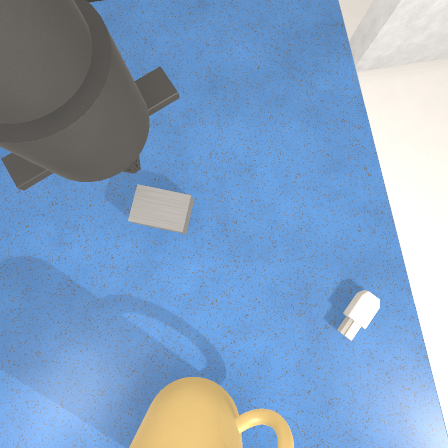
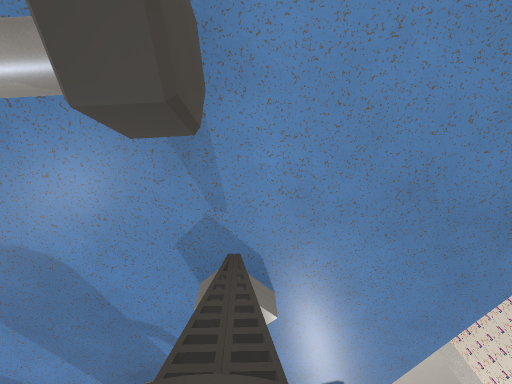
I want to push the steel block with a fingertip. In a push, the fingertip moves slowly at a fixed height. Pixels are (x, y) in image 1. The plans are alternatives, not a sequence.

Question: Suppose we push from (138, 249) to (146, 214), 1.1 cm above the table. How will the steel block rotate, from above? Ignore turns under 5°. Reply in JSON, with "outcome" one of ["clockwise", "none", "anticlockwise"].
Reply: {"outcome": "clockwise"}

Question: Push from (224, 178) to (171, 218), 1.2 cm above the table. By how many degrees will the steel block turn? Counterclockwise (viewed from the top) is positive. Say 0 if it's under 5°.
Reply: -23

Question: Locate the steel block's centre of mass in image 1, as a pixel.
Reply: (162, 210)

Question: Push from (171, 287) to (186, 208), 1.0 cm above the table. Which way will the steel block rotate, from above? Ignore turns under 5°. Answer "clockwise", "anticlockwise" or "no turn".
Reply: anticlockwise

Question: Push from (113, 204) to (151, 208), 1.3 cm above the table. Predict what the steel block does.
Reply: It slides along with almost no turn.

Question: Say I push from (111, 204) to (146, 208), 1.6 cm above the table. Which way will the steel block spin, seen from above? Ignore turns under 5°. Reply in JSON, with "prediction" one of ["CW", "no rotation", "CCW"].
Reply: {"prediction": "no rotation"}
